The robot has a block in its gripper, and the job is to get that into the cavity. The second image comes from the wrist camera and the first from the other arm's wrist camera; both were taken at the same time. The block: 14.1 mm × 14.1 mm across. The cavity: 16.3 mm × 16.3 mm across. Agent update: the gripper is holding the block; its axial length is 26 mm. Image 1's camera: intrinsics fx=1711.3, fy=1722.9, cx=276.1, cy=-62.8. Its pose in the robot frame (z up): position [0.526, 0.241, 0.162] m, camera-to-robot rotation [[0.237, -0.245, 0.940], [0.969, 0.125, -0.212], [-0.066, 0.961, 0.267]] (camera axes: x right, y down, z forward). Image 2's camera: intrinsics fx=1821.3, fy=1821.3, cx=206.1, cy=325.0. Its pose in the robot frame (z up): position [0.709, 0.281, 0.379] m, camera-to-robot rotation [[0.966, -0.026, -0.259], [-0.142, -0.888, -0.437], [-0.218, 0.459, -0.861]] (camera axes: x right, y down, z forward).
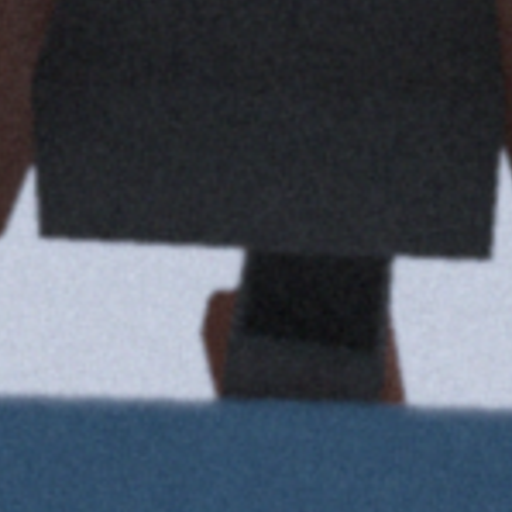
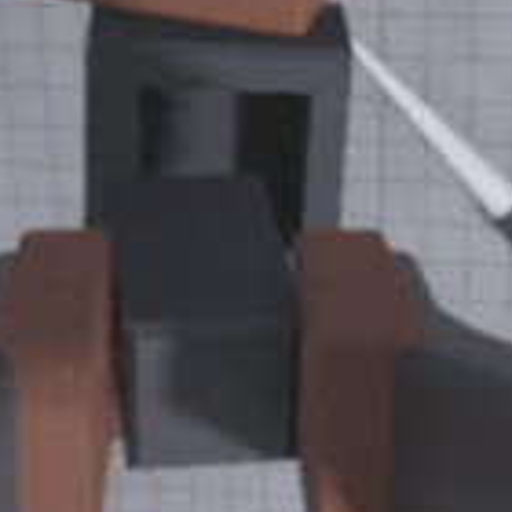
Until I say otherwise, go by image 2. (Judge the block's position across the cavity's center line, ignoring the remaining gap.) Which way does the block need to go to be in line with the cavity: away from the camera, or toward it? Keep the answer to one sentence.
It needs to go toward the camera.
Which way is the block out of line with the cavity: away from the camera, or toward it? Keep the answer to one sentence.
It is out of line away from the camera.
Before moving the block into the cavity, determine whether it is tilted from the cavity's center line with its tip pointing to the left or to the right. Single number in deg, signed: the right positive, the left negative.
-6
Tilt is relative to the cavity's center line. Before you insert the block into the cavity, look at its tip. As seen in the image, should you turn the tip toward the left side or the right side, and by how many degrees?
The right side, 6 degrees
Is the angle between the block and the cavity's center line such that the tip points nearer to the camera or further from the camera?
Nearer
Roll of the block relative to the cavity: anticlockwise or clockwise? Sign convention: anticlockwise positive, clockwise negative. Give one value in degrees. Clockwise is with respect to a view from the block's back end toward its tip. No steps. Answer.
2
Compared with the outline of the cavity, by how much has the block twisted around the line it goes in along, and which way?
Anticlockwise, 2°.
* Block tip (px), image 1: (314, 292)
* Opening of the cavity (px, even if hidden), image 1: (346, 166)
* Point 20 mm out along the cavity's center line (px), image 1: (340, 340)
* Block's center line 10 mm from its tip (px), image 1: (302, 367)
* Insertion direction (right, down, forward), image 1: [0.01, -0.88, -0.47]
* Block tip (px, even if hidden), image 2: (181, 239)
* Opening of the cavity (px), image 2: (222, 171)
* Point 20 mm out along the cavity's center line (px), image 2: (224, 256)
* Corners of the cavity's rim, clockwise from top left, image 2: (138, 86), (312, 92), (301, 251), (134, 246)
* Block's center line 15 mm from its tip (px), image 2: (199, 327)
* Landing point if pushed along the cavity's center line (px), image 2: (182, 192)
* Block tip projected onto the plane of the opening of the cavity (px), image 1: (317, 190)
